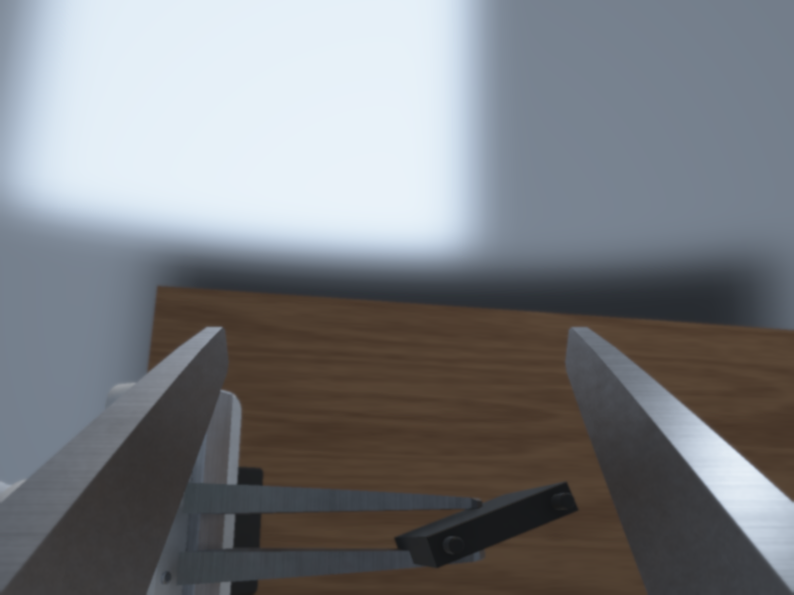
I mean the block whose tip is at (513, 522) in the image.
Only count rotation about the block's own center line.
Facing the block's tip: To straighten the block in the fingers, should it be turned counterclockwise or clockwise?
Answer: Clockwise

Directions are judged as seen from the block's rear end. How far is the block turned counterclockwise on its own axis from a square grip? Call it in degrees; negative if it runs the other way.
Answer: -19

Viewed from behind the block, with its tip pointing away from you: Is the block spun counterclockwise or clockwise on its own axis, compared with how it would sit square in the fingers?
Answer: Clockwise
